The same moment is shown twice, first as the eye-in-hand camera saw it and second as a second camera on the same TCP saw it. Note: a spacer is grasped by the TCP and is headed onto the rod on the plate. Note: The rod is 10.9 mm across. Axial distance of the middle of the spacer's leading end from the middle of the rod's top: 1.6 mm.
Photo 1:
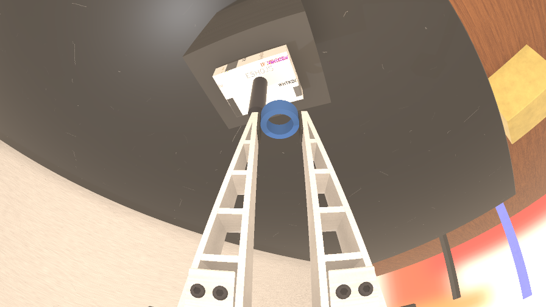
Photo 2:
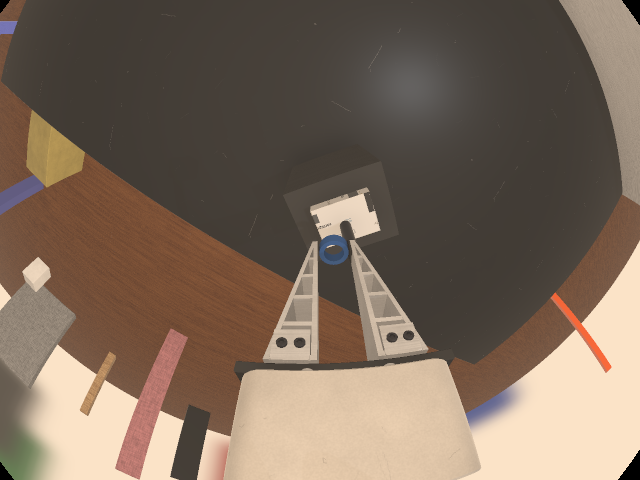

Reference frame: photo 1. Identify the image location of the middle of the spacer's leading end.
(279, 114)

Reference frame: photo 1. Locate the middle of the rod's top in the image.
(256, 113)

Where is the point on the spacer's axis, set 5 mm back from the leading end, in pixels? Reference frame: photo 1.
(279, 119)

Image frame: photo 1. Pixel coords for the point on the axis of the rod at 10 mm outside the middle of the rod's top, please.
(255, 123)

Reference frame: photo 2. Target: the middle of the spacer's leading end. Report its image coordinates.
(333, 246)

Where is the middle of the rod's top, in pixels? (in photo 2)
(350, 245)

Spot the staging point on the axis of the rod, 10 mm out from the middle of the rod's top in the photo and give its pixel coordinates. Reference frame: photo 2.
(352, 251)

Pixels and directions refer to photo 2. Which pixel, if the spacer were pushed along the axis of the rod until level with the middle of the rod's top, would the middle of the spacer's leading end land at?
(333, 245)

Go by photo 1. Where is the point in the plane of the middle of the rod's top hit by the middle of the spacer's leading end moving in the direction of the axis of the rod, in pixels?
(279, 113)
